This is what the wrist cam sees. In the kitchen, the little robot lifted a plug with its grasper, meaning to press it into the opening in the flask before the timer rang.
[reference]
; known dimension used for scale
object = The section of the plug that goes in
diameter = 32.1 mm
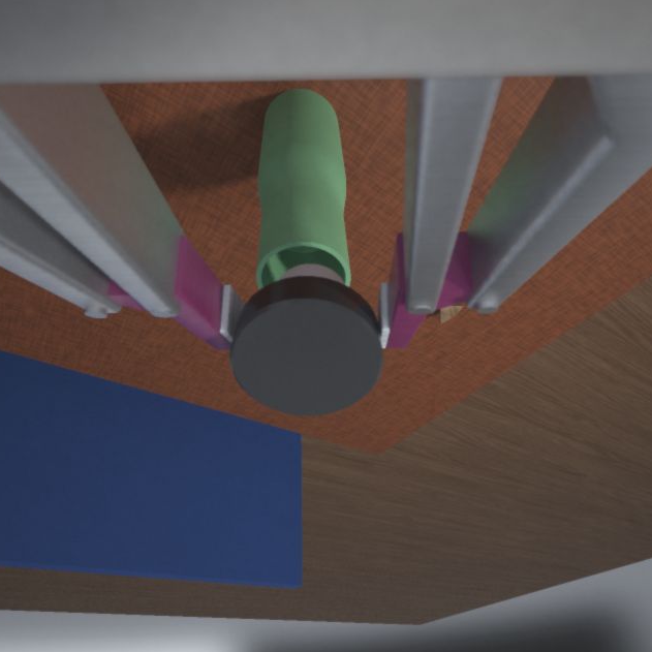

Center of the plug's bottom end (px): (311, 295)
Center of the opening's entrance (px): (304, 280)
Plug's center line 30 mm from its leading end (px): (308, 347)
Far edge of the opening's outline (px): (304, 309)
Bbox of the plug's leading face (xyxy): [275, 263, 346, 324]
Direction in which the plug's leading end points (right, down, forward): [-0.04, -0.60, 0.80]
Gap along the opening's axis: 12.2 mm
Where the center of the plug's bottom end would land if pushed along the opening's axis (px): (310, 273)
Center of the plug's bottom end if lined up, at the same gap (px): (304, 302)
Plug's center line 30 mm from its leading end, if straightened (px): (313, 361)

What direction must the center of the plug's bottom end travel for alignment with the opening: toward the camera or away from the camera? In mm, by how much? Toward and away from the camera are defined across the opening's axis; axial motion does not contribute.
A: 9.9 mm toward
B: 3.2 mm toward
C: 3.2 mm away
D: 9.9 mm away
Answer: C

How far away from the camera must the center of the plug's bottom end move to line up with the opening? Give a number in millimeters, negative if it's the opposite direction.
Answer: 3.2

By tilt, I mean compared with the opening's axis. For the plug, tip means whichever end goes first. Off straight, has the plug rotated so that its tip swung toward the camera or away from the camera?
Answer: Away from the camera

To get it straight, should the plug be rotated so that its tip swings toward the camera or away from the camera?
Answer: Toward the camera

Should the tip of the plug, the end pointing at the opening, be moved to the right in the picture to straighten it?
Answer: No

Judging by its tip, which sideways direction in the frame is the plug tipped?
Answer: Right
